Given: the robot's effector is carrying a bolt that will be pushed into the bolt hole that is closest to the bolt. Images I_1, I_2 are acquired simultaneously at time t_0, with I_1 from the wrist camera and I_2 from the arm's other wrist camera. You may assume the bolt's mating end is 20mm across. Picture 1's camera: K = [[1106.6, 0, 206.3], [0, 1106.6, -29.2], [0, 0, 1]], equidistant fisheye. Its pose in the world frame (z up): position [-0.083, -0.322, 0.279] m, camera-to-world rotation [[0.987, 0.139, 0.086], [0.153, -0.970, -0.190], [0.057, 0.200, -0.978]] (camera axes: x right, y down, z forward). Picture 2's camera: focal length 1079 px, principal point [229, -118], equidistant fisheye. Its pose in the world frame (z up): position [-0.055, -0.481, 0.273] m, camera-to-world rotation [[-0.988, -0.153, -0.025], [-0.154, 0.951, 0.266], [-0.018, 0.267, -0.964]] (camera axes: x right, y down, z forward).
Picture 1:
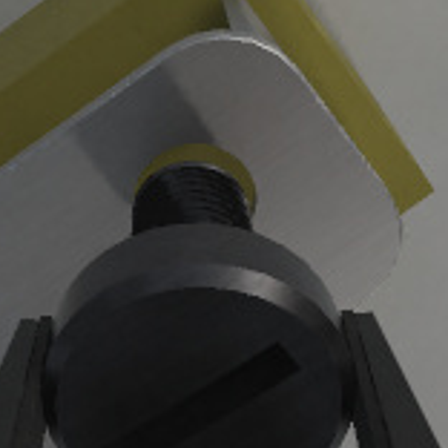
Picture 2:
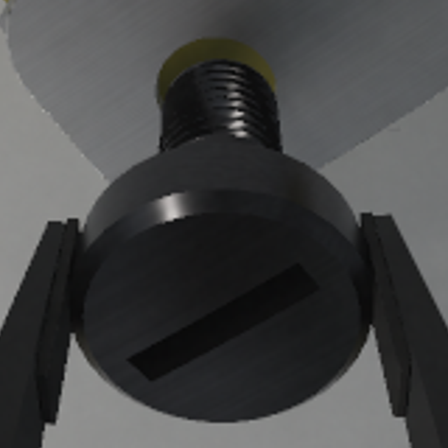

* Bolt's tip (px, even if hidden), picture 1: [191, 212]
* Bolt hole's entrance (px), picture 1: [194, 201]
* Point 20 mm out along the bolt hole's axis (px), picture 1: [201, 252]
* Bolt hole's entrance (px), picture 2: [216, 92]
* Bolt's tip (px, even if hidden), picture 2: [220, 108]
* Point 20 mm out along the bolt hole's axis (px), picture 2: [212, 148]
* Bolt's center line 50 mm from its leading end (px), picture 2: [221, 284]
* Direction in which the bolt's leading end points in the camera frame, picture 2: [-0.01, -0.27, 0.96]
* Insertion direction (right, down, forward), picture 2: [0.02, -0.27, 0.96]
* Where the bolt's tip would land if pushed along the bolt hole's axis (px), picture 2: [221, 93]
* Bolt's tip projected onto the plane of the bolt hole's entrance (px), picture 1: [189, 199]

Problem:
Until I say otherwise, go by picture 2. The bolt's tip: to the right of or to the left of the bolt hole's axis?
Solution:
Right

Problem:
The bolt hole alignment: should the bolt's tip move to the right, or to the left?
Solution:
Left

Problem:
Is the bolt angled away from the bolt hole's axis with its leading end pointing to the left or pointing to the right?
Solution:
Left

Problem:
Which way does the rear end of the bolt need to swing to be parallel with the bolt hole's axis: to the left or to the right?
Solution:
Left

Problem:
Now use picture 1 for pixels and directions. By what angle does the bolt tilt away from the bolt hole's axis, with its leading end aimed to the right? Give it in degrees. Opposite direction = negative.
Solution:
2
